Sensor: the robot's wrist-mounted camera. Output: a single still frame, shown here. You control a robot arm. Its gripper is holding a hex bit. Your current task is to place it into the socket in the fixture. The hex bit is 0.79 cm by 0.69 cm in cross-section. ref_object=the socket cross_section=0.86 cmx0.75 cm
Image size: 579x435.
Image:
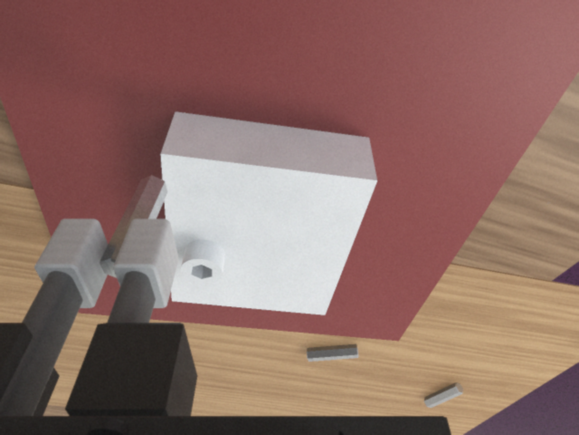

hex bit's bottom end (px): [155, 184]
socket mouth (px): [201, 272]
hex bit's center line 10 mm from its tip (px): [143, 209]
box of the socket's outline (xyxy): [190, 264, 212, 278]
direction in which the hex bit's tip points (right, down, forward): [0.10, -0.72, 0.69]
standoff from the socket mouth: 1.3 mm
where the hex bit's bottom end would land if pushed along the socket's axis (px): [156, 181]
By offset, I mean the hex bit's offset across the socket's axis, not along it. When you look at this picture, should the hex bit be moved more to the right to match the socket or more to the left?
right
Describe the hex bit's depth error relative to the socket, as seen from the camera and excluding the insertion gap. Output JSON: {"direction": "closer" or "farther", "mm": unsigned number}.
{"direction": "closer", "mm": 37.9}
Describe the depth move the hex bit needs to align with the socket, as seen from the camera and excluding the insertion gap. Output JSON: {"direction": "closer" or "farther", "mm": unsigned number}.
{"direction": "farther", "mm": 37.9}
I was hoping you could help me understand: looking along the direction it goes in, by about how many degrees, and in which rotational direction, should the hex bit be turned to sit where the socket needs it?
9° clockwise
